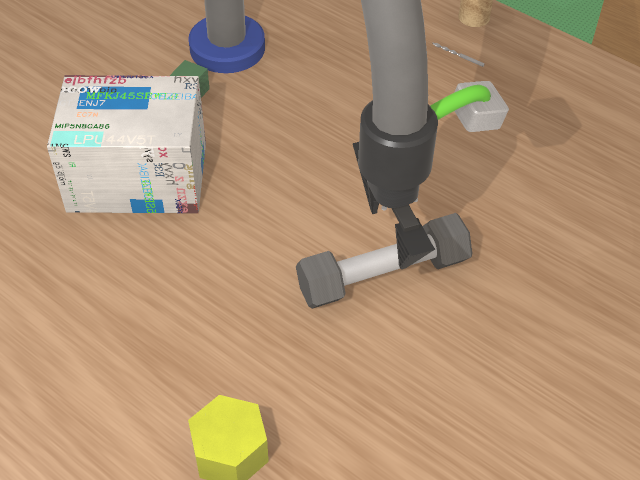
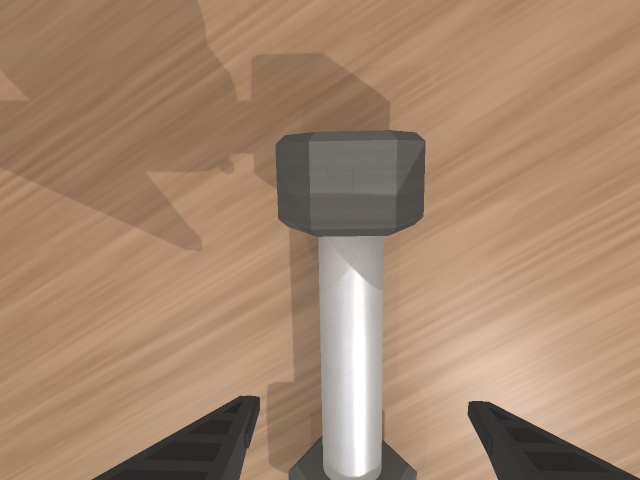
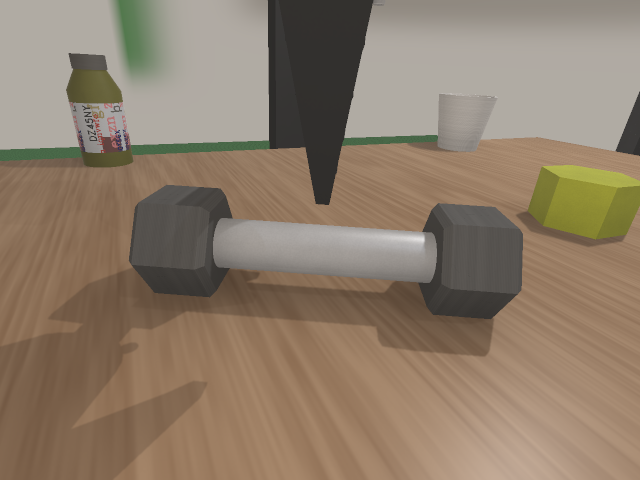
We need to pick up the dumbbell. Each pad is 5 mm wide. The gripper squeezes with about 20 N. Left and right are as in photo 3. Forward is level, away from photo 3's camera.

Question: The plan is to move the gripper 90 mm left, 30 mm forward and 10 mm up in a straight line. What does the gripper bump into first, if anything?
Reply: Nothing
